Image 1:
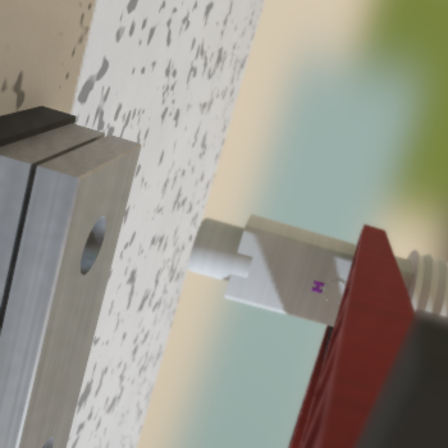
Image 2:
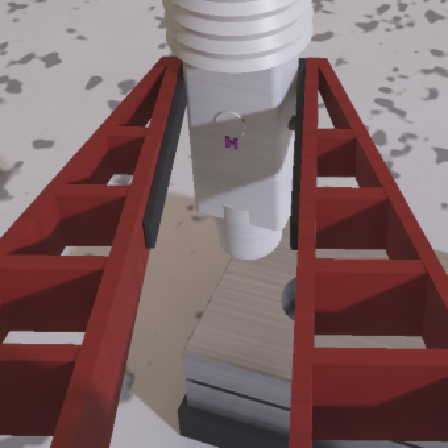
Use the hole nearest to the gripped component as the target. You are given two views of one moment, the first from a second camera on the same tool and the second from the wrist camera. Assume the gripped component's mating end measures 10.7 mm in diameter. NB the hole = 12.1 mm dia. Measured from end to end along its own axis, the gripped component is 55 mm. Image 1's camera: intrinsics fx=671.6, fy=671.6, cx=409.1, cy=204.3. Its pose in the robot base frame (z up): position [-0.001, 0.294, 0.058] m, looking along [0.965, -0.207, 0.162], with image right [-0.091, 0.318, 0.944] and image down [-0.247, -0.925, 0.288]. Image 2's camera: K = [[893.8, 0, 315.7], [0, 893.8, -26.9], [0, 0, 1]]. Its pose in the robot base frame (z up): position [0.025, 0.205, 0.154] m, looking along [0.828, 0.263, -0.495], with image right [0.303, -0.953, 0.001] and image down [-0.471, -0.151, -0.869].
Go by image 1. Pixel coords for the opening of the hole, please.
[93, 245]
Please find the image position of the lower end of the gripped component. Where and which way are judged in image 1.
[196, 243]
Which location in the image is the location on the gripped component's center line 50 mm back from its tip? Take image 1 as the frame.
[441, 311]
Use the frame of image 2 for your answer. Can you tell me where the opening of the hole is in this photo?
[314, 298]
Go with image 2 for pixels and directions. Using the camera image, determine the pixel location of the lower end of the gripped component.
[249, 236]
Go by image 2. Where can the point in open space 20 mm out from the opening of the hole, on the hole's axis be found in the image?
[314, 218]
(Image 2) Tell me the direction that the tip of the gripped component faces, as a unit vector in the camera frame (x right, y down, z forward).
[0.00, 0.87, 0.49]
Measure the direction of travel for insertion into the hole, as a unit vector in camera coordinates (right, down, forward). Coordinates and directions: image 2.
[0.00, 0.87, 0.49]
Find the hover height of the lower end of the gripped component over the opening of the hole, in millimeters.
20 mm
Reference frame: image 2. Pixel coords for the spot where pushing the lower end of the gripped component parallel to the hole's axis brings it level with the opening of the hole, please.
[253, 317]
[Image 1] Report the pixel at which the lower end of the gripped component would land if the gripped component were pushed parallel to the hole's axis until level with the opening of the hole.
[90, 213]
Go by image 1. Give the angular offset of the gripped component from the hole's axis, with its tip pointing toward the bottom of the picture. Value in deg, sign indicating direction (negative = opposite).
0
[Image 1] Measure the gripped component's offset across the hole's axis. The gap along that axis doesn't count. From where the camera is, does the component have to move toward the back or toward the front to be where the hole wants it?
back
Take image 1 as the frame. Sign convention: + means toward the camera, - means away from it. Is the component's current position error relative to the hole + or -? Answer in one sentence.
The error is +.
